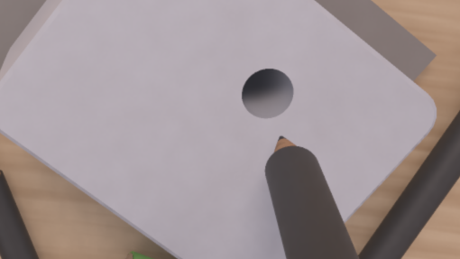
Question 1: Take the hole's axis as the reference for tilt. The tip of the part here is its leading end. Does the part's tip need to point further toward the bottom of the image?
Yes
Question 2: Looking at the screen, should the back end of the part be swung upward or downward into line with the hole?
upward
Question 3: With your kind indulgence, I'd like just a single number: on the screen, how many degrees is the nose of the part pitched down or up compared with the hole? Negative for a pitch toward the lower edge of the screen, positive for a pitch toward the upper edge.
+3°
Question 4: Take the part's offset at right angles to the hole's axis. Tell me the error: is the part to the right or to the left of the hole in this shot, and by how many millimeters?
To the right, 2 millimeters
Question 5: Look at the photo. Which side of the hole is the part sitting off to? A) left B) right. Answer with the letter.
B
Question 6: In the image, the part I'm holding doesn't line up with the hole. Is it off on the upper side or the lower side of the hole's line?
lower
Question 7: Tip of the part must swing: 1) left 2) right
1
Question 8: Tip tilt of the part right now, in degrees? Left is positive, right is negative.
-7°
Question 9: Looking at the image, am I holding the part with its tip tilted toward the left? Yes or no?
No
